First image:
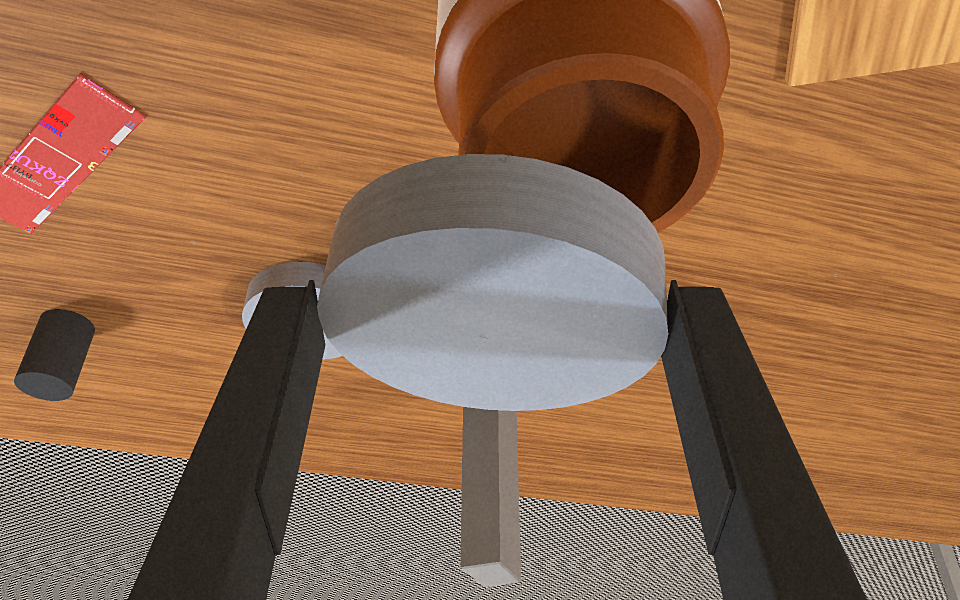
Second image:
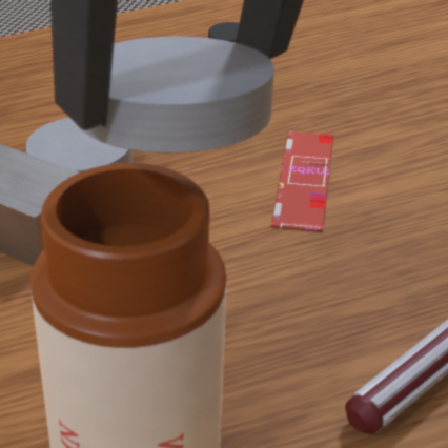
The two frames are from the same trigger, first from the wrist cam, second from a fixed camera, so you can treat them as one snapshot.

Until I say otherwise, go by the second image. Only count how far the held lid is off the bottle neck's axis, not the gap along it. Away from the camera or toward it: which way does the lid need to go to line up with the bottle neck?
toward
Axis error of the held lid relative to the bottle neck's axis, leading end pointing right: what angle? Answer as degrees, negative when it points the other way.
-1
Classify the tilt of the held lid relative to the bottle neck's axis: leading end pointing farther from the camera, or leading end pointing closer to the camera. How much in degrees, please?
Closer, 7°
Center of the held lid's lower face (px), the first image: (497, 267)
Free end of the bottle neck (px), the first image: (589, 169)
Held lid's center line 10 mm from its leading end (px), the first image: (491, 324)
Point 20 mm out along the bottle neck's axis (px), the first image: (600, 261)
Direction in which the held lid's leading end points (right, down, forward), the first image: [0.09, -0.84, 0.53]
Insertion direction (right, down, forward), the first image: [0.00, -0.80, 0.60]
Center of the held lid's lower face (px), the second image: (171, 113)
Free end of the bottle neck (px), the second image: (124, 205)
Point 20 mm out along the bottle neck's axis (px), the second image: (121, 137)
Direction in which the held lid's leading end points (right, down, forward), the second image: [0.04, 0.85, 0.52]
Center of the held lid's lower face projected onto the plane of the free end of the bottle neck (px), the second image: (172, 184)
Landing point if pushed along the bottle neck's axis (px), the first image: (495, 170)
